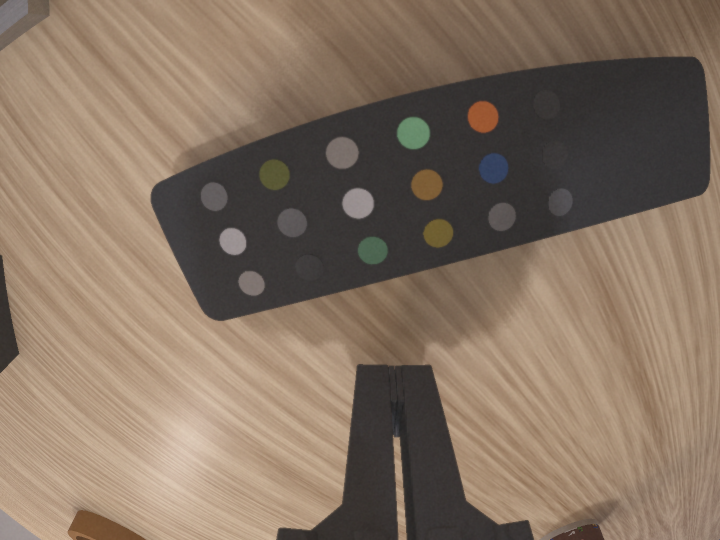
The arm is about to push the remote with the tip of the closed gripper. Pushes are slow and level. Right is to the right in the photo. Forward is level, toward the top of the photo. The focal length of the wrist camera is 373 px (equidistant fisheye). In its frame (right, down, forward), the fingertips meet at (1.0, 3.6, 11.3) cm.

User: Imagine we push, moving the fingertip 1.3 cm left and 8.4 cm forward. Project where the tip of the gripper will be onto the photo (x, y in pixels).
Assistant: (346, 90)

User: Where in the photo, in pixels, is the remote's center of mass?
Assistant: (468, 165)

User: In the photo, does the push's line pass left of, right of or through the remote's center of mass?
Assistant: Left of it

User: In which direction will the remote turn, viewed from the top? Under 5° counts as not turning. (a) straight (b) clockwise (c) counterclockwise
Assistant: b

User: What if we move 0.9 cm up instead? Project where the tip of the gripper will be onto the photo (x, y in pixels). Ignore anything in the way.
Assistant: (394, 403)

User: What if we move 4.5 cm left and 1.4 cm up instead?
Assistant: (241, 409)
